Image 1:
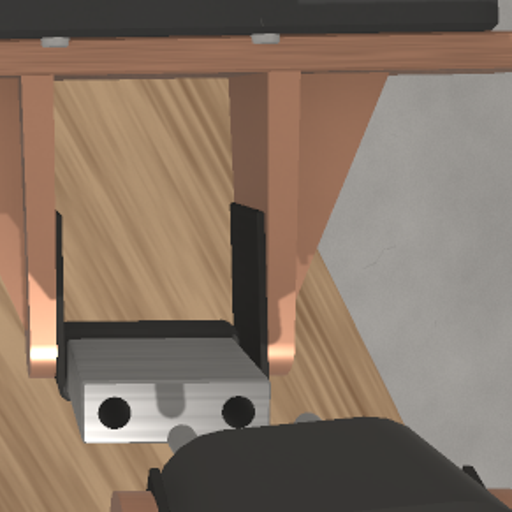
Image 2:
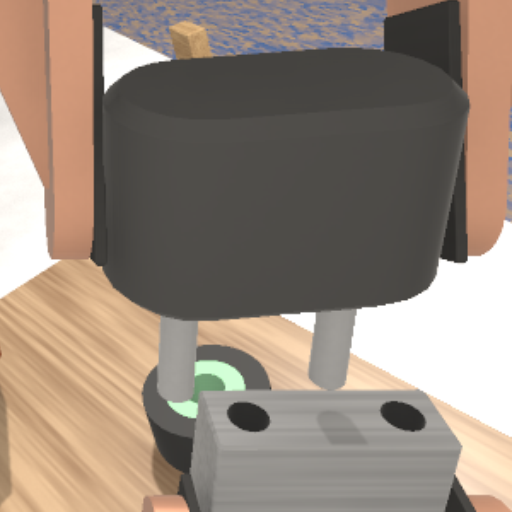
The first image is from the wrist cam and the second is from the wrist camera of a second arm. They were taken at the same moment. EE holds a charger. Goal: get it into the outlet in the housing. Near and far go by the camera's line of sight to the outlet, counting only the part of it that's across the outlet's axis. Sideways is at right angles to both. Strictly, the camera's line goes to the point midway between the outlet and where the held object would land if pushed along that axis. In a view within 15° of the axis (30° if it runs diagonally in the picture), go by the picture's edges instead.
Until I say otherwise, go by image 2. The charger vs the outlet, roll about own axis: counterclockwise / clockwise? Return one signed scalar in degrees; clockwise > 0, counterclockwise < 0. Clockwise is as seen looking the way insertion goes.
-4.0
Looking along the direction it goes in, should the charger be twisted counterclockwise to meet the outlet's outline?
No.
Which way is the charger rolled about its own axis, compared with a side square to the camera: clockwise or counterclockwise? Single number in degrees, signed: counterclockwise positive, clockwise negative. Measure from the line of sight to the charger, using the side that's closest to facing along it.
+24.1
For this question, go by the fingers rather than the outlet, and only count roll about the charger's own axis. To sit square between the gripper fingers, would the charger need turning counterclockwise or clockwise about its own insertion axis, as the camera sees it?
Clockwise
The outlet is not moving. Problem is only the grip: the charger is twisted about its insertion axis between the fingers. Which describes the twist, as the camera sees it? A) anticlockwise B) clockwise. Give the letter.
A
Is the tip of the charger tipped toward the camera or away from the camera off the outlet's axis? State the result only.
away
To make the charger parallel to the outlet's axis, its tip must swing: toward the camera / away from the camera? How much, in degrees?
1.7° toward
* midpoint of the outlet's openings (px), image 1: (176,412)
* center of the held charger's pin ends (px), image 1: (243,431)
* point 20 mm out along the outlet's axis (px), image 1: (214,480)
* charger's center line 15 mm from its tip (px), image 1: (284,482)
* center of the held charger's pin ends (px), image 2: (250,386)
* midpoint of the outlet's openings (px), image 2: (325,416)
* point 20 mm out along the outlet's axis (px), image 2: (351,281)
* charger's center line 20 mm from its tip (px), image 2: (264,250)
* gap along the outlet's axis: 3.5 mm
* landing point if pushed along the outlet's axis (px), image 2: (247,408)
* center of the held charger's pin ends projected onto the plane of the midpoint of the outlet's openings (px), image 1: (236,420)
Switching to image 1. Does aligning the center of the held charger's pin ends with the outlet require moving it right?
no
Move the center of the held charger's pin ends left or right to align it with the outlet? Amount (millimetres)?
9.2 mm left
